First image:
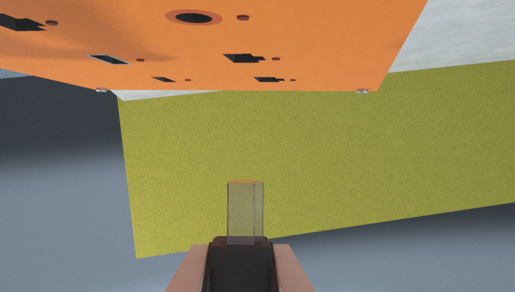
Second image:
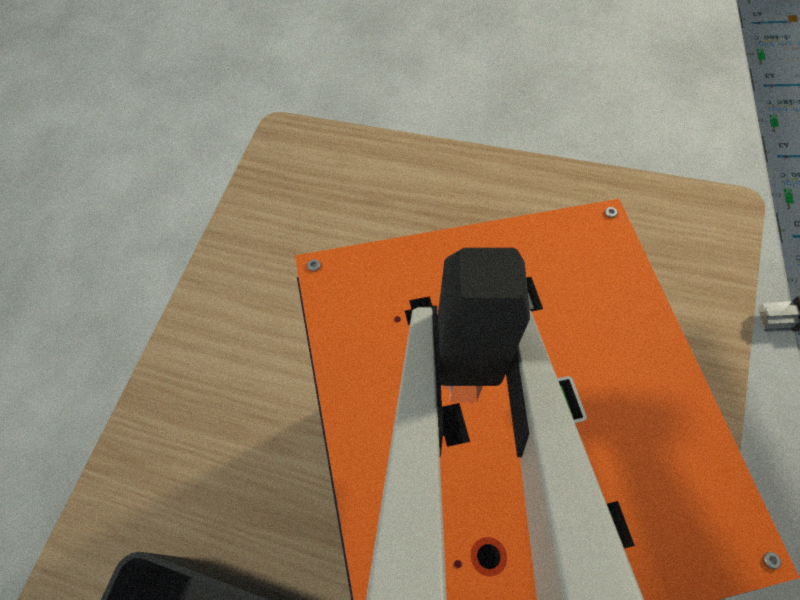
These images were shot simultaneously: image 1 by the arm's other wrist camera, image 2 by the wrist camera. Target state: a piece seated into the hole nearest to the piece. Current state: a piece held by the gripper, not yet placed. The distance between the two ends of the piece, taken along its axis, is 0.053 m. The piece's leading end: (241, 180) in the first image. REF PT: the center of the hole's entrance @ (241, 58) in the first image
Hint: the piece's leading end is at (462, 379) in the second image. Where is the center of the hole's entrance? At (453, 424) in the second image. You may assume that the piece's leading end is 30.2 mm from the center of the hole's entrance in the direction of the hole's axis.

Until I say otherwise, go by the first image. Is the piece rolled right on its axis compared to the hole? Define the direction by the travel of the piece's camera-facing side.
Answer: Yes
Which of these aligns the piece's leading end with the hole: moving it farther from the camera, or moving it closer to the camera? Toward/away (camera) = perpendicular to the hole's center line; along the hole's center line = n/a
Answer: Closer
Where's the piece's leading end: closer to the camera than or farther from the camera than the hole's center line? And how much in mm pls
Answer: 2.3 mm farther
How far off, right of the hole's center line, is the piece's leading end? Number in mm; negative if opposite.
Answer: 0.7
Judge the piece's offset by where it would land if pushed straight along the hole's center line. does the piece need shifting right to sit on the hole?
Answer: no
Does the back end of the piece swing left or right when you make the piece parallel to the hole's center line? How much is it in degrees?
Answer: 1 deg left
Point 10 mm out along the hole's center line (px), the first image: (240, 99)
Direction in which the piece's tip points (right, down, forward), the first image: [0.01, -1.00, 0.01]
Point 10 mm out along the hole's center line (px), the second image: (456, 413)
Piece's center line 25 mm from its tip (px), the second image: (472, 339)
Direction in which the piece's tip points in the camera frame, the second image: [0.00, 0.44, 0.90]
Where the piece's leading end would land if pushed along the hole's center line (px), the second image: (450, 416)
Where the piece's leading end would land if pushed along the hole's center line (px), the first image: (244, 60)
